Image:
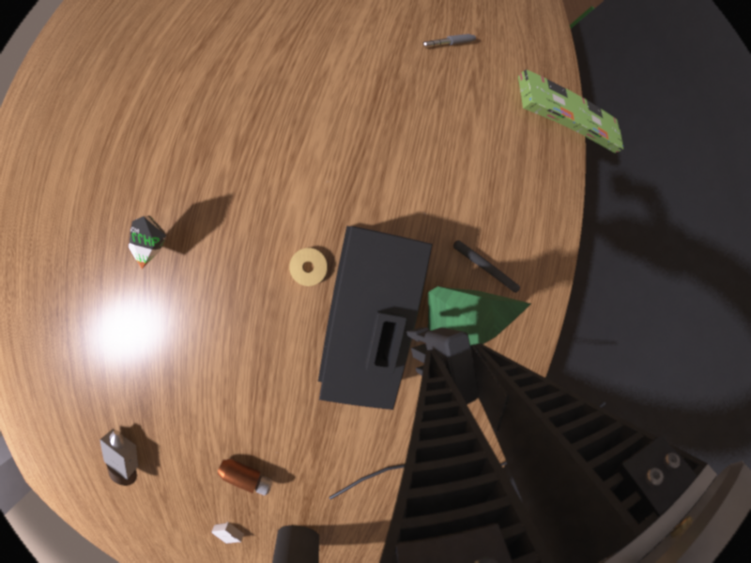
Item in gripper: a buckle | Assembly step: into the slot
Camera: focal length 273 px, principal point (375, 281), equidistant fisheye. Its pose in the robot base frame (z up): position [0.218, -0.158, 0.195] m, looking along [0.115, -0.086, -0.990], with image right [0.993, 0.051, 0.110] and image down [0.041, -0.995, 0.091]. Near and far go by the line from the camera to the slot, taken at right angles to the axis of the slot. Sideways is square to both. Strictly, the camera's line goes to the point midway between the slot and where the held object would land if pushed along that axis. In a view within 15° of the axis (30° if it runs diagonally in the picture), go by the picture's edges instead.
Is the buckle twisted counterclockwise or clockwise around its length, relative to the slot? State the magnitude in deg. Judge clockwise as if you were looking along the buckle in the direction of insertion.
25° counterclockwise

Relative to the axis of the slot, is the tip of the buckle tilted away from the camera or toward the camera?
away

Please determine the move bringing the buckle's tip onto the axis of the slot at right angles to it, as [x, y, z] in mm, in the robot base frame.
[-15.3, -1.3, 0.0]

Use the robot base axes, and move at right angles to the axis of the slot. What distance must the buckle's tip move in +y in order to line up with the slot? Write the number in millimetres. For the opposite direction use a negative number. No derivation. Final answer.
-1.3

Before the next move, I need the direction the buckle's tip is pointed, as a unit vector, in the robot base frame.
[-0.11, -0.15, -0.98]

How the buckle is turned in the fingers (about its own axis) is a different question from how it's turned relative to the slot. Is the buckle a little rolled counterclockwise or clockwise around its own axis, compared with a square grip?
counterclockwise

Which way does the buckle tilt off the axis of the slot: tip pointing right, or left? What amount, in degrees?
10° left

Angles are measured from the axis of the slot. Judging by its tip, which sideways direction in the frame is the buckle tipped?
Left

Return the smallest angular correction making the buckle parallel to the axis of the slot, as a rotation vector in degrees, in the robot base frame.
[9, -6, 0]

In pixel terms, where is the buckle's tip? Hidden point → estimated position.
(418, 350)

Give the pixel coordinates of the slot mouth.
(386, 344)

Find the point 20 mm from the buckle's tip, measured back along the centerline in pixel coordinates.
(434, 357)

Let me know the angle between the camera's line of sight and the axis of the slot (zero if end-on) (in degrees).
20

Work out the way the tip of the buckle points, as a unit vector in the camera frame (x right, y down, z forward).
[-0.22, 0.06, 0.97]

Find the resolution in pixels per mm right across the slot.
1.8

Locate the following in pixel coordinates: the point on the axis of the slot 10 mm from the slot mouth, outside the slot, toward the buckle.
(389, 350)

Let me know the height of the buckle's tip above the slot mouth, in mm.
12.8

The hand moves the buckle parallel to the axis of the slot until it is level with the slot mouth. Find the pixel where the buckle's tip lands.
(412, 342)
